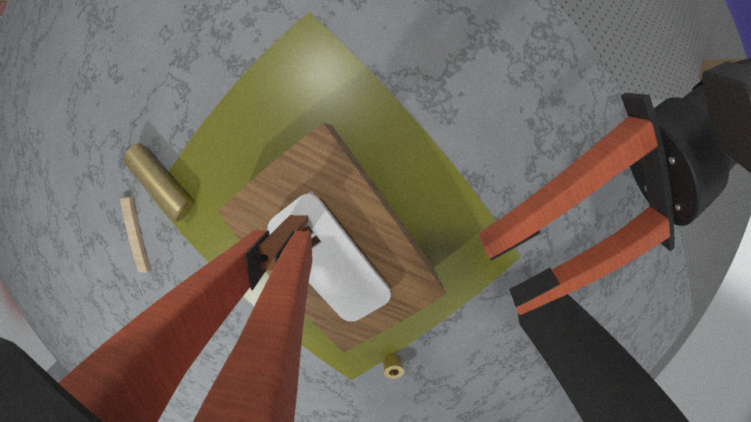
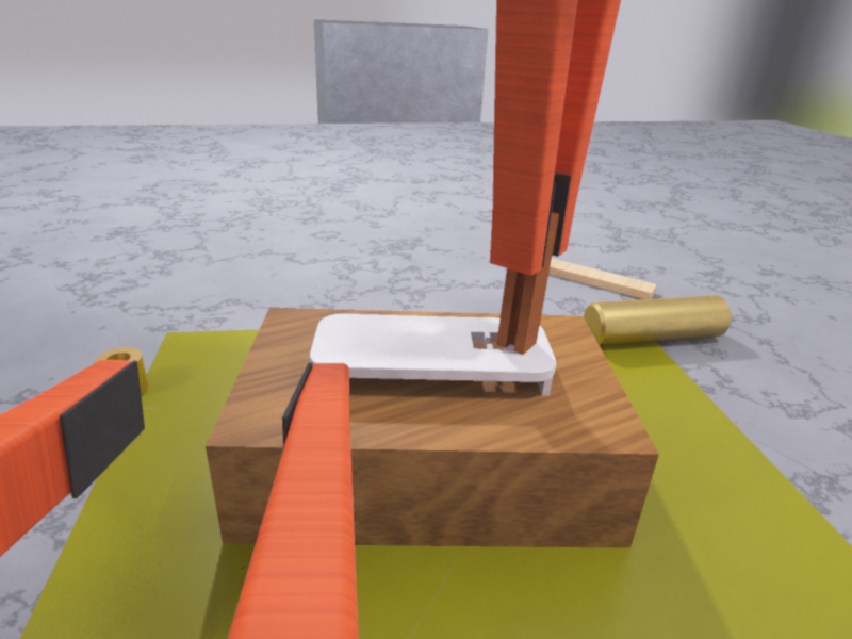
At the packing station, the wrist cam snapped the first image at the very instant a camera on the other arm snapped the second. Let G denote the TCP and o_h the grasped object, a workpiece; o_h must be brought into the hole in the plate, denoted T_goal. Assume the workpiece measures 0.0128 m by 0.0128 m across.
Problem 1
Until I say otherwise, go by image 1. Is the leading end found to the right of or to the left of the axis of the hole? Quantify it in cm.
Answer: Left, 0.45 cm
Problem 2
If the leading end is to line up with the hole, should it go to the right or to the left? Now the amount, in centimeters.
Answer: Right, 0.45 cm
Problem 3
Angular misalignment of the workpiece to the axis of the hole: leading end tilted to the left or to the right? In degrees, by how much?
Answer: Right, 1°
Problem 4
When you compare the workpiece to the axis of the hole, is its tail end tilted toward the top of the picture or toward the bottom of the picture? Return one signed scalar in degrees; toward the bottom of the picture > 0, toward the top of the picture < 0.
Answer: -1
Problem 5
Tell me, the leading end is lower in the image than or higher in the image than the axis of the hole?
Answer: Higher
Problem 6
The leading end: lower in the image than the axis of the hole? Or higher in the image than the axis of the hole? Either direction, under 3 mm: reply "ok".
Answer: Higher
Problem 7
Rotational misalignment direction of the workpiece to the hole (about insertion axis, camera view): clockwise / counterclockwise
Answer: clockwise
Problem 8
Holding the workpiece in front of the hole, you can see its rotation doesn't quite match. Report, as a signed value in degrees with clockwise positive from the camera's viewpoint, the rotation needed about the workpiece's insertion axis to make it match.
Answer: -36 degrees
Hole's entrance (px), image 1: [307, 239]
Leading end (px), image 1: [299, 224]
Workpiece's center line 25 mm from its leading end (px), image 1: [289, 236]
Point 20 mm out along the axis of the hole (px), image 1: [300, 251]
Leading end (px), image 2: [516, 343]
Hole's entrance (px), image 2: [488, 340]
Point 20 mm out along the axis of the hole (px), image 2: [493, 298]
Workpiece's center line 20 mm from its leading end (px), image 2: [523, 301]
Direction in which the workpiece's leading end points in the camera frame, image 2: [-0.06, 0.88, 0.47]
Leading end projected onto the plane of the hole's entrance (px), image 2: [516, 344]
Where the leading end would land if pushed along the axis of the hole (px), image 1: [299, 224]
